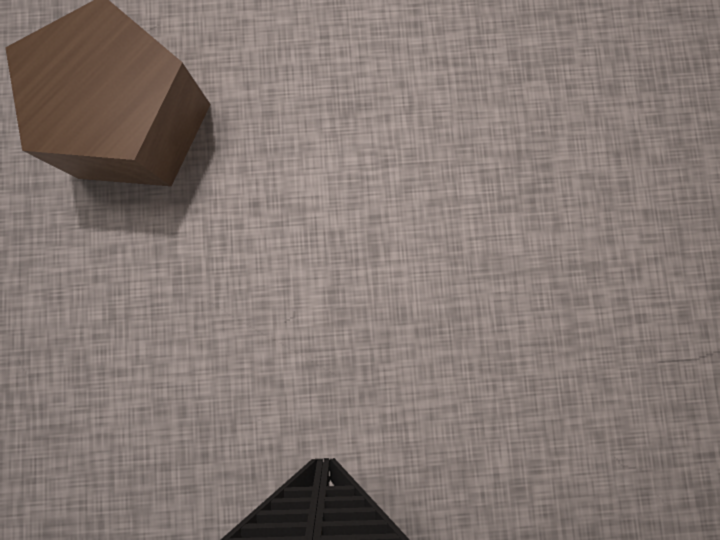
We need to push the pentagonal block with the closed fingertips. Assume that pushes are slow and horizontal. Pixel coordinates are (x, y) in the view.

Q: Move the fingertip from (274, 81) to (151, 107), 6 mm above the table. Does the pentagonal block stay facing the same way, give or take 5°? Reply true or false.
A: true
